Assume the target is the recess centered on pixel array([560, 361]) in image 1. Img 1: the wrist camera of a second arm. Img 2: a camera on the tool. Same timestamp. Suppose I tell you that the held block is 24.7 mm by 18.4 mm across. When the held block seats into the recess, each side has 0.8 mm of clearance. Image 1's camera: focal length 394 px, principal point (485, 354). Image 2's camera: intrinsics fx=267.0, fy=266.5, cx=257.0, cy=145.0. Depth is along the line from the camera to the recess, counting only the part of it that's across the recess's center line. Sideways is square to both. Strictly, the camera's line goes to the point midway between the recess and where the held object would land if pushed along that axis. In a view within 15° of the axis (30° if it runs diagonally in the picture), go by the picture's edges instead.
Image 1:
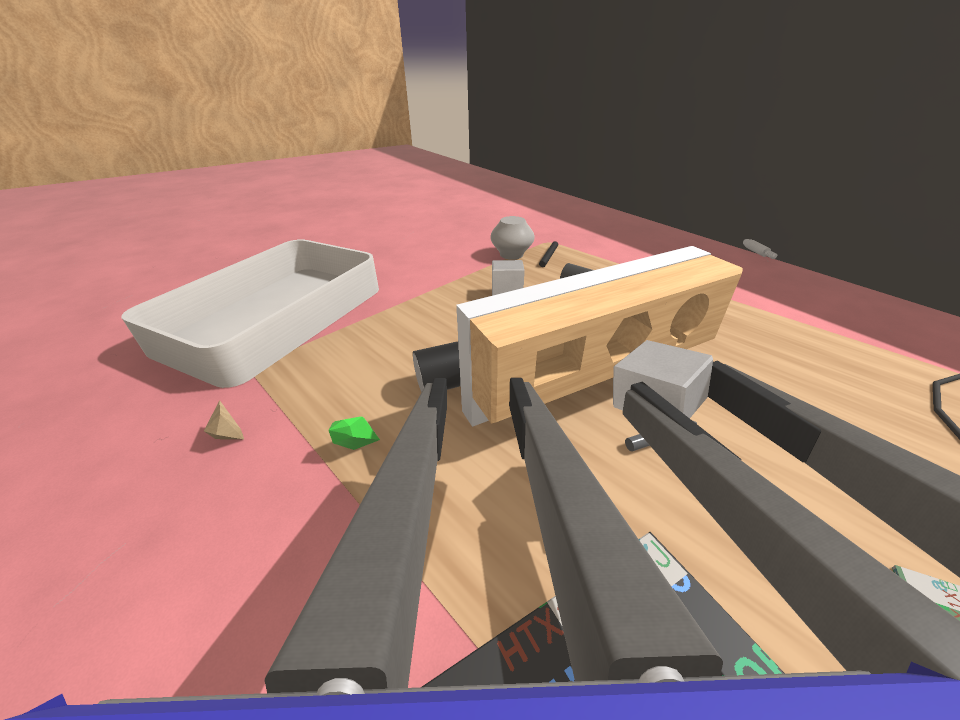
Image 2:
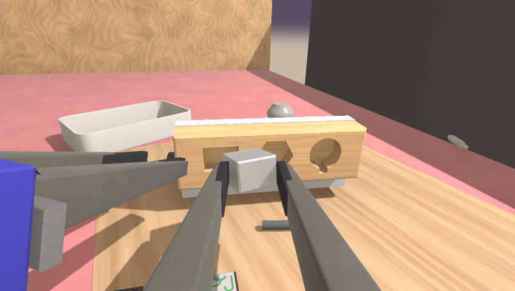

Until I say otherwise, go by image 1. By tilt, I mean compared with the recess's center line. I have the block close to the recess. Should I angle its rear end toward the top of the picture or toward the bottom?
Bottom

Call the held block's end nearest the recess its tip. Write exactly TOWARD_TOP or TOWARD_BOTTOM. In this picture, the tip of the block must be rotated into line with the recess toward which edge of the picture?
TOWARD_TOP

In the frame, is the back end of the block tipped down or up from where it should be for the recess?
up

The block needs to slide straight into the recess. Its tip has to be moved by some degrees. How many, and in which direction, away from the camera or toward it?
3 degrees, away from the camera.

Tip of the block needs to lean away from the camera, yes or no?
Yes

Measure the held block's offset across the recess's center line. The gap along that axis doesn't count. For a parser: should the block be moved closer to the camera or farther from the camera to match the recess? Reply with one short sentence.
It should be moved closer to the camera.

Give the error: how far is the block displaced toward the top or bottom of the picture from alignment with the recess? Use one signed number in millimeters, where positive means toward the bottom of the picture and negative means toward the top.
-15 mm
